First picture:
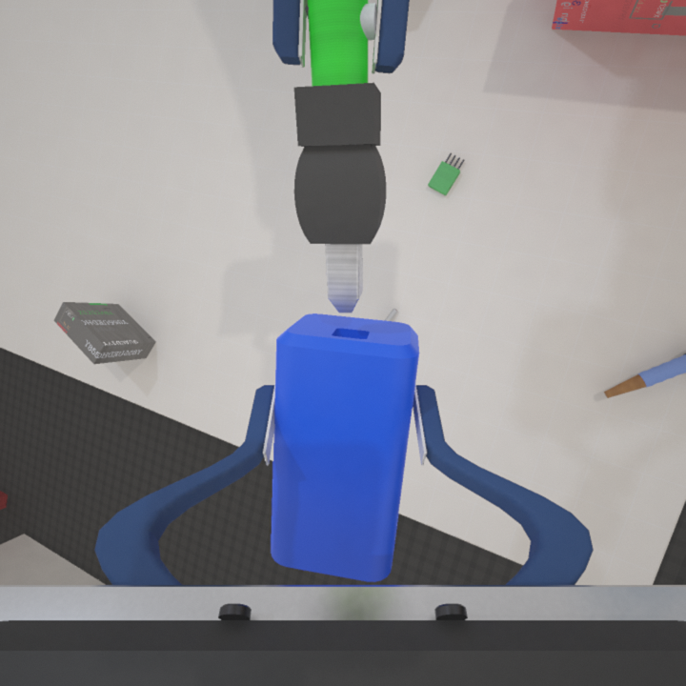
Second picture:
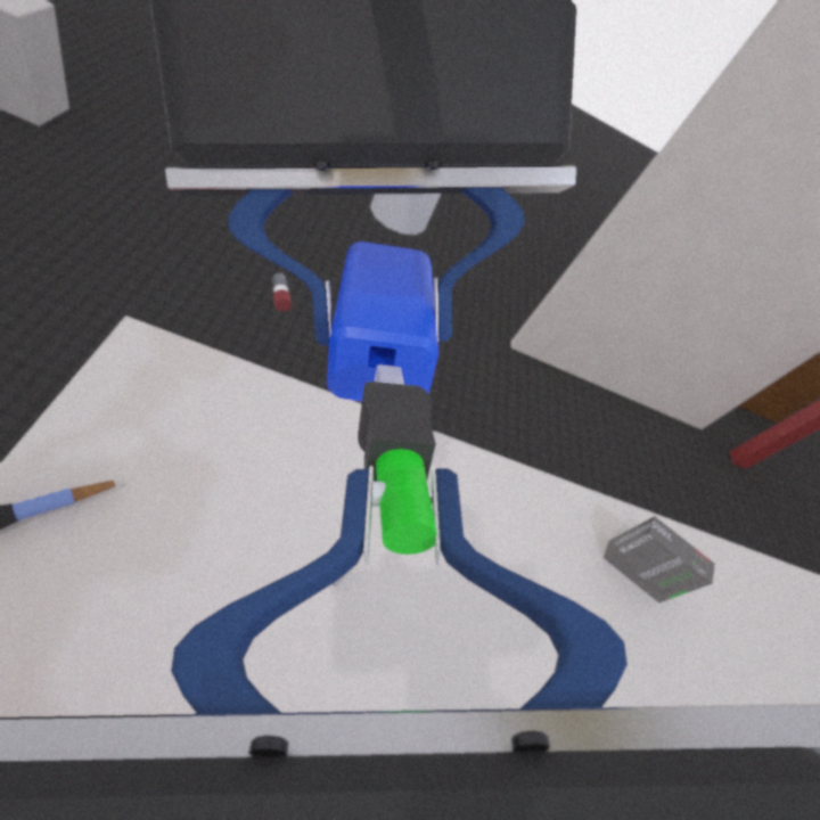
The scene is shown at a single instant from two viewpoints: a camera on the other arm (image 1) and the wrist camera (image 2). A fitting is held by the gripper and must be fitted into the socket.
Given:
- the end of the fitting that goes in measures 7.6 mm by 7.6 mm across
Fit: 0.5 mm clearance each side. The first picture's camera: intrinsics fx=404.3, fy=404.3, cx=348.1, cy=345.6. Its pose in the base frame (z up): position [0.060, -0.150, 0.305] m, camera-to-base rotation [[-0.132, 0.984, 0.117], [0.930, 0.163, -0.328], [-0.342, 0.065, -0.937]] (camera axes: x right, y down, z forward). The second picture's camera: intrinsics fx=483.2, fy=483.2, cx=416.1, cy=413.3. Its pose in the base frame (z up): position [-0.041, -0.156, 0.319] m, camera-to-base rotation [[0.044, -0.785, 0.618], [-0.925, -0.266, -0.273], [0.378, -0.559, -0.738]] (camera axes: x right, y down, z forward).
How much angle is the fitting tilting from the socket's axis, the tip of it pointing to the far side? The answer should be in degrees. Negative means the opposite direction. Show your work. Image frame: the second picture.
Tip at (386, 370)
50 mm back along its center line: (401, 474)
If it were straight, that would be at (380, 497)
The difference has a component of 20.9 px to the near side
At about 2.71 px/mm, that's 20.9 / 2.71 = 7.7 mm
Its tail end leans asin(7.7 / 50) = 9° that way, so its tip points to the far side
Answer: +9
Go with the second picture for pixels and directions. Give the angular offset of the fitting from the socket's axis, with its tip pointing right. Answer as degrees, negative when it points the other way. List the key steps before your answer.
Tip at (386, 370)
50 mm back along its center line: (401, 474)
If it were straight, that would be at (380, 497)
The difference has a component of 18.6 px right
At about 4.25 px/mm, that's 18.6 / 4.25 = 4.4 mm
Its tail end leans asin(4.4 / 50) = 5° that way, so its tip points left
Answer: -5
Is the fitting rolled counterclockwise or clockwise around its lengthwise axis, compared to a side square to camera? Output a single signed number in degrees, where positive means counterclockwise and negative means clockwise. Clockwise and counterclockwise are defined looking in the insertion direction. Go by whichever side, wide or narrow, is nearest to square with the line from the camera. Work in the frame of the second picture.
-15
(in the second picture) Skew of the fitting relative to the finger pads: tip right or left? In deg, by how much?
left, 6 deg
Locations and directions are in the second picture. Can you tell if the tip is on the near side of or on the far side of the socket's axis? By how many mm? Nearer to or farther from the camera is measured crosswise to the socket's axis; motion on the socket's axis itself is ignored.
far side, 0.6 mm
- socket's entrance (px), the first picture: (351, 333)
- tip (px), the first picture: (346, 310)
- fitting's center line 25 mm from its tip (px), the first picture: (343, 203)
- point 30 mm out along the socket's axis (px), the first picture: (361, 206)
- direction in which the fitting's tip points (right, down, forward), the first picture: [0.02, 0.91, 0.42]
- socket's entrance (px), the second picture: (381, 358)
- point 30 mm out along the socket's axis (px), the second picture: (378, 421)
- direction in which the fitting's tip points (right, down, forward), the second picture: [-0.12, -0.56, 0.82]
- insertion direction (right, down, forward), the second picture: [-0.02, -0.67, 0.74]
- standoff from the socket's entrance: 5.5 mm
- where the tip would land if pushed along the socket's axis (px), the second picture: (387, 360)
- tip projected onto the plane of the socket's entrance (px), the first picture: (344, 332)
